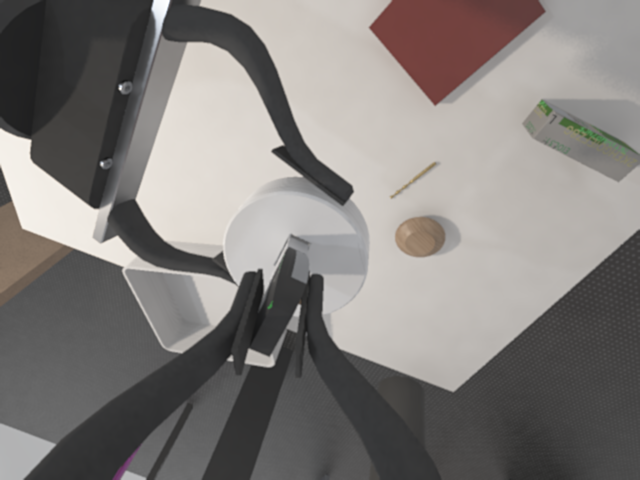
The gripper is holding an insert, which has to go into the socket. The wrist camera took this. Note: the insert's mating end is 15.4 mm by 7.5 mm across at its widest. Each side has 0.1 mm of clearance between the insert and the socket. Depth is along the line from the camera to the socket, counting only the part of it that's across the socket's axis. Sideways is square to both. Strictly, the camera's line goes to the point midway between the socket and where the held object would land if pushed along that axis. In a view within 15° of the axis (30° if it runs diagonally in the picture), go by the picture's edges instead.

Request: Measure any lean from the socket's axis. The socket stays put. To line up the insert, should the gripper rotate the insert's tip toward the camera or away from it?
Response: Rotate the tip 9° toward the camera.
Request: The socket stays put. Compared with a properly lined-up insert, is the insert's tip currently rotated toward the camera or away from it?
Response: The tip is rotated 9° away from the camera.
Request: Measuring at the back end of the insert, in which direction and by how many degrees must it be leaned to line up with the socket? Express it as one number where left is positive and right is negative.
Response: +4°
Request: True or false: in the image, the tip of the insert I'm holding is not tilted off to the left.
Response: False
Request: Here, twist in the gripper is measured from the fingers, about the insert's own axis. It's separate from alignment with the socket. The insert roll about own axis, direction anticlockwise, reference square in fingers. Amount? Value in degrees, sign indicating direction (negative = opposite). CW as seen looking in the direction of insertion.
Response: -25
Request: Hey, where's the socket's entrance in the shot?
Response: (292, 254)
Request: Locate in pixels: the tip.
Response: (290, 257)
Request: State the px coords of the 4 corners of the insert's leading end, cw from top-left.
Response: (290, 237), (307, 245), (291, 276), (274, 268)
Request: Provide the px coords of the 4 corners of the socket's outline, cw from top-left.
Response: (291, 234), (309, 244), (293, 273), (275, 265)
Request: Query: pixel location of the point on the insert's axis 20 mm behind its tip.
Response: (283, 283)
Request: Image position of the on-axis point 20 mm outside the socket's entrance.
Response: (278, 286)
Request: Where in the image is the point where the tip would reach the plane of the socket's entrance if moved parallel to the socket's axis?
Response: (291, 255)
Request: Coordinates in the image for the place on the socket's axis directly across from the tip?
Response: (291, 257)
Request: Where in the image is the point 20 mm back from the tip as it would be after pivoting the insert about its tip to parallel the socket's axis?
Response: (277, 289)
